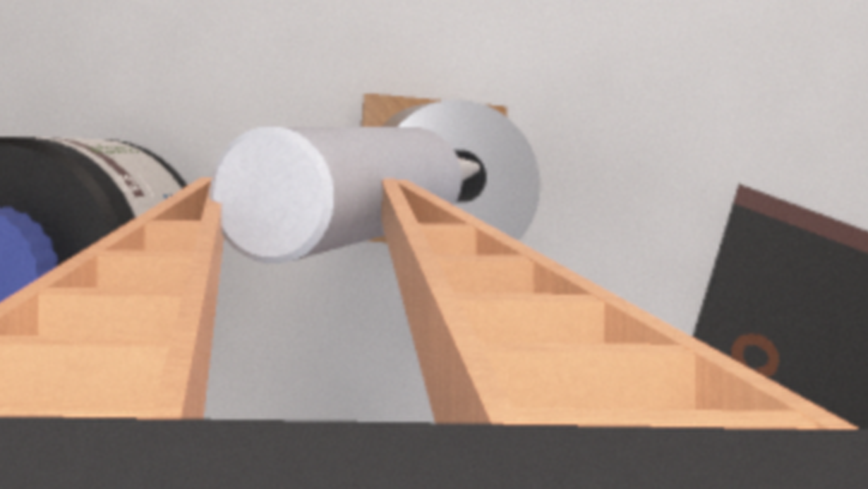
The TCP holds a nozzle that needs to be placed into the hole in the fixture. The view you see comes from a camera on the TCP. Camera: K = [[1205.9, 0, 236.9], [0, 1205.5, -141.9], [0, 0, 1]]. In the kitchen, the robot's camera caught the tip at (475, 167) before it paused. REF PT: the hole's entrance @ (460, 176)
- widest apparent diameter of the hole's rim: 54 px
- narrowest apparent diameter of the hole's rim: 51 px
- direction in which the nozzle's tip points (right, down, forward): [0.40, 0.20, 0.90]
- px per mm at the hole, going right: 4.4

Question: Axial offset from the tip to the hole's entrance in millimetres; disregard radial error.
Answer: Unclear when looking along the axis: probably 0 to 20 mm. A look from the side would help.
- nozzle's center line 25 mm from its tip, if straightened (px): (493, 171)
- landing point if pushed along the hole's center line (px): (474, 167)

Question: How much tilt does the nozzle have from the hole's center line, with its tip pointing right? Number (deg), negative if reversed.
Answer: 21

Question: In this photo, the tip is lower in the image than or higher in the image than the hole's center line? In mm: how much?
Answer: higher, 1.9 mm

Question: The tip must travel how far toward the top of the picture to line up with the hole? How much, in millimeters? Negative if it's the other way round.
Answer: -1.9
